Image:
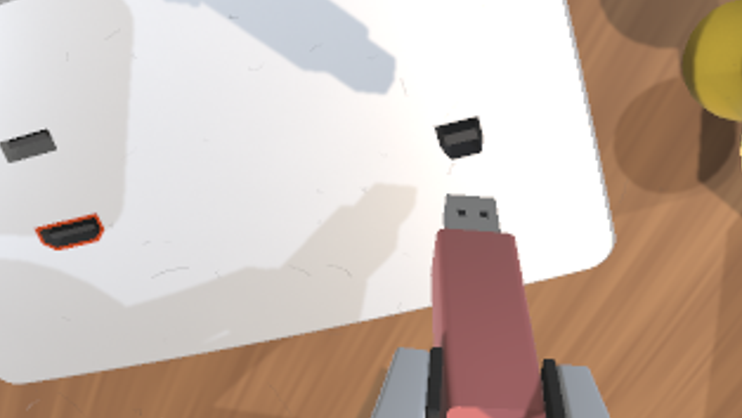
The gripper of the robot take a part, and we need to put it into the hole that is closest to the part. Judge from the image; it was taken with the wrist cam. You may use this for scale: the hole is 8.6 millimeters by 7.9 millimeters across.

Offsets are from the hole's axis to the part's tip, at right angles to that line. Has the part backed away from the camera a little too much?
No
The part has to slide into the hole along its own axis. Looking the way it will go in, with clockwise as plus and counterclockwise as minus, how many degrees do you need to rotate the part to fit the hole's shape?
-21.4°
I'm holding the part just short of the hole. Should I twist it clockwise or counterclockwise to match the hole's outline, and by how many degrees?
Counterclockwise, 21.4 degrees.
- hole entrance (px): (461, 139)
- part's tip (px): (467, 214)
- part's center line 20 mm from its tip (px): (475, 286)
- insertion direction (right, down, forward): [-0.02, -0.43, 0.90]
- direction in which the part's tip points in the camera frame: [-0.02, -0.43, 0.90]
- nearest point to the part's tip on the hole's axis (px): (470, 219)
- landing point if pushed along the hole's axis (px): (458, 134)
